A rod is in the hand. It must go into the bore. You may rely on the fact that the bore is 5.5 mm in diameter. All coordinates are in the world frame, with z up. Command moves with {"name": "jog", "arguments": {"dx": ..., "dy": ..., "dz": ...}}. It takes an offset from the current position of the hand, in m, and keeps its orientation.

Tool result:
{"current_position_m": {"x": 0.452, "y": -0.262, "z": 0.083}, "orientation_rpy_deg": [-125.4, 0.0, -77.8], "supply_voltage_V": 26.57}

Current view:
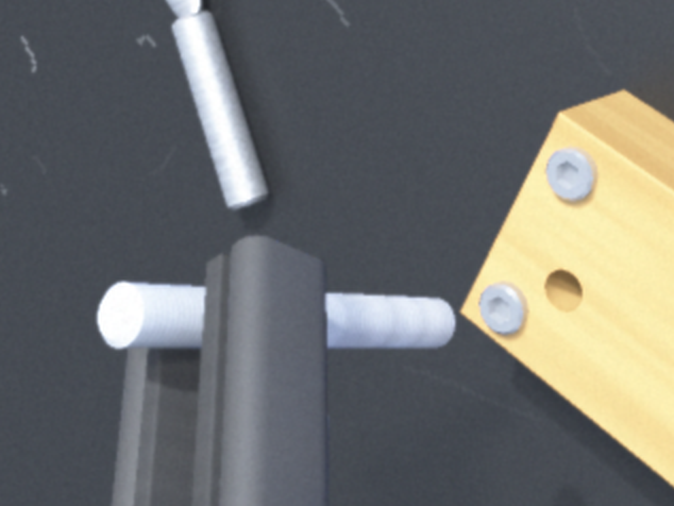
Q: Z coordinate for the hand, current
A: 0.083 m

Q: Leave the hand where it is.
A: {"name": "jog", "arguments": {"dx": 0.000, "dy": 0.000, "dz": 0.000}}

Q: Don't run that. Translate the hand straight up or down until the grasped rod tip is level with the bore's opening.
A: {"name": "jog", "arguments": {"dx": 0.000, "dy": 0.000, "dz": -0.027}}
